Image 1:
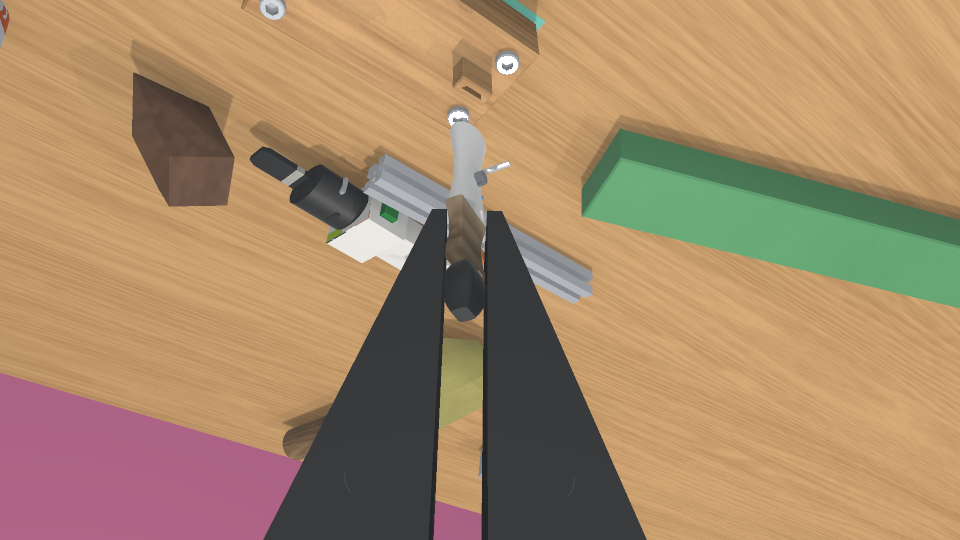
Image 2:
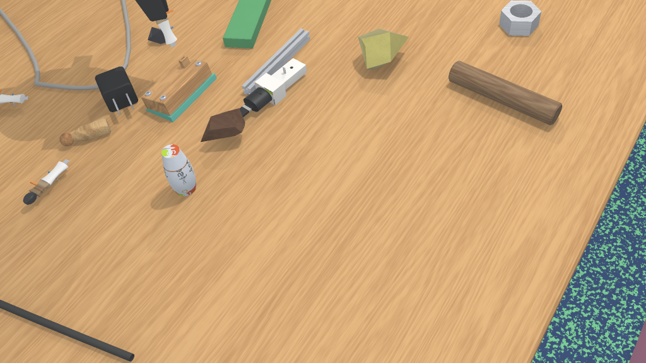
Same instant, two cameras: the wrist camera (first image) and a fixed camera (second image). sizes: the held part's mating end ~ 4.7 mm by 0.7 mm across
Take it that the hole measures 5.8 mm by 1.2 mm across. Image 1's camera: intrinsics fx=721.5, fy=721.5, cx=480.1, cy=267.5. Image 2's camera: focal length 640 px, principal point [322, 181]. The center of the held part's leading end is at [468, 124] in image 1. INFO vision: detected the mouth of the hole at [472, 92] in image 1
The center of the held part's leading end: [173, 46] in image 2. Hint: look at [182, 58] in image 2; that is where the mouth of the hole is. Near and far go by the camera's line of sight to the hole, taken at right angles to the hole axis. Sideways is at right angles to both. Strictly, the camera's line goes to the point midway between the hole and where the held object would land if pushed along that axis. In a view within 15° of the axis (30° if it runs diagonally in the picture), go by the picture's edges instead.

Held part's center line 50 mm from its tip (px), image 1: [463, 311]
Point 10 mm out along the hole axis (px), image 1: [472, 118]
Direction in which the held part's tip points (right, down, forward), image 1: [0.01, -0.78, 0.63]
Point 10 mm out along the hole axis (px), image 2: [178, 49]
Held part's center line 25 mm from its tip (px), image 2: [163, 23]
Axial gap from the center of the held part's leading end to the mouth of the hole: 15 mm
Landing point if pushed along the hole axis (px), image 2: [180, 59]
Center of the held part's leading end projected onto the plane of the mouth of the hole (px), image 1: [468, 83]
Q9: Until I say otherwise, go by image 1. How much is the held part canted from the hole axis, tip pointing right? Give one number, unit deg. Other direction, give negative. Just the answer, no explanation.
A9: 1
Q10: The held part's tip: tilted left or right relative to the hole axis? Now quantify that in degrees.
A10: Right, 1°
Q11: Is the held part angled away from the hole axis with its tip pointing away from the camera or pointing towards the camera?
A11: Towards
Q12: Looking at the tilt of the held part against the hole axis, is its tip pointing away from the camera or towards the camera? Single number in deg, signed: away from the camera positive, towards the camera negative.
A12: -2
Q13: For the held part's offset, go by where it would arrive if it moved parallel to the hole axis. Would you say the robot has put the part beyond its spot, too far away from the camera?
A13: No
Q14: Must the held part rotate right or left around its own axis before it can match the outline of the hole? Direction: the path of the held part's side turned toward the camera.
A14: Left
